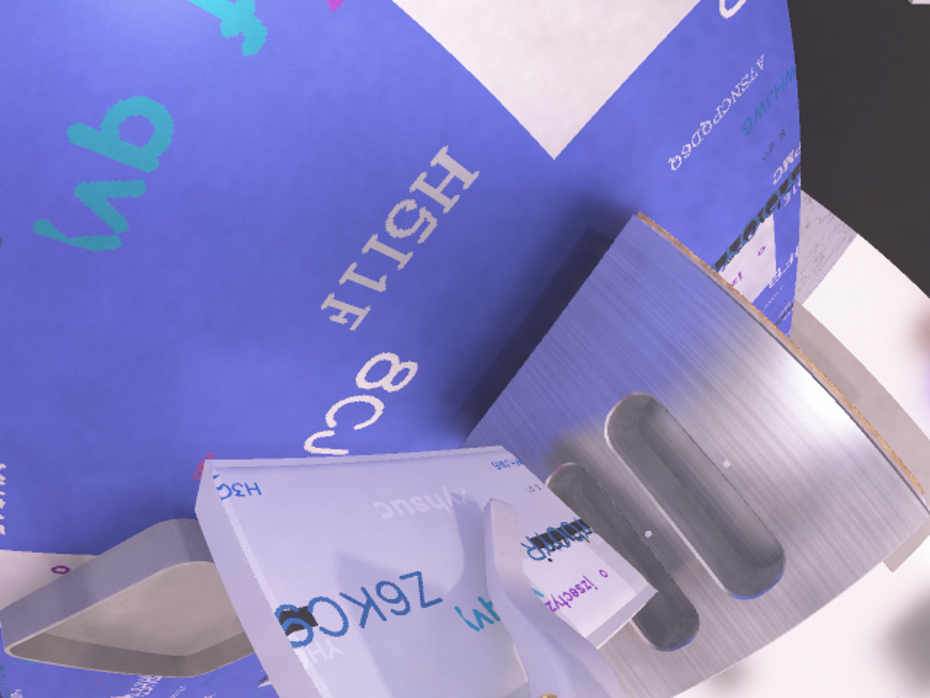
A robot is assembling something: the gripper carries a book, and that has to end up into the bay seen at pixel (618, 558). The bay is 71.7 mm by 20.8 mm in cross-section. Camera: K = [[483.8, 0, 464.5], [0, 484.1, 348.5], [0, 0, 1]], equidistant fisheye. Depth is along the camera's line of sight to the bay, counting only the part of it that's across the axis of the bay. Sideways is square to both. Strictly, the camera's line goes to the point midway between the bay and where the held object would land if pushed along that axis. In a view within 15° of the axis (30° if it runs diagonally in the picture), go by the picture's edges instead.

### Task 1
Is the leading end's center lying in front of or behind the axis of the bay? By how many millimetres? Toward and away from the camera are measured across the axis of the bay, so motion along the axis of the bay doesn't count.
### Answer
Behind, 2 mm
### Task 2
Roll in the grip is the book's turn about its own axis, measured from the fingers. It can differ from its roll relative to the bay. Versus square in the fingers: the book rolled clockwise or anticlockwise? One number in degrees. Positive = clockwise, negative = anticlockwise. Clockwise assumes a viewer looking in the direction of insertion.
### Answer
-11.1
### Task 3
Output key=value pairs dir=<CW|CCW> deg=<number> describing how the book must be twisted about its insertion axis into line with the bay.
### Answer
dir=CW deg=11.1
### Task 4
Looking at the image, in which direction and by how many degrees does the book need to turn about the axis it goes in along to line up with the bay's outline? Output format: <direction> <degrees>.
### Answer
clockwise 11.1
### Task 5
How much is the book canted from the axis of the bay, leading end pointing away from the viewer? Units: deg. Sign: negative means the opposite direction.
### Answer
4.7
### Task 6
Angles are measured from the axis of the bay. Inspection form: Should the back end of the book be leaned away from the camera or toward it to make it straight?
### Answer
The back end should be leaned 4.7° away from the camera.
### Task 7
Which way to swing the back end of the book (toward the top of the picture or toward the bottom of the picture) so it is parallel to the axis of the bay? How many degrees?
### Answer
Down, 0.7 degrees
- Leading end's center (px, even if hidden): [560, 531]
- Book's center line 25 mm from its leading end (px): [511, 550]
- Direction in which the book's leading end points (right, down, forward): [0.66, 0.10, 0.75]
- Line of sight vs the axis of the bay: 32.9 degrees
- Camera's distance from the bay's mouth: 16.0 cm
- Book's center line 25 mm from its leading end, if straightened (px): [506, 554]
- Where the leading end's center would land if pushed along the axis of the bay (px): [588, 518]
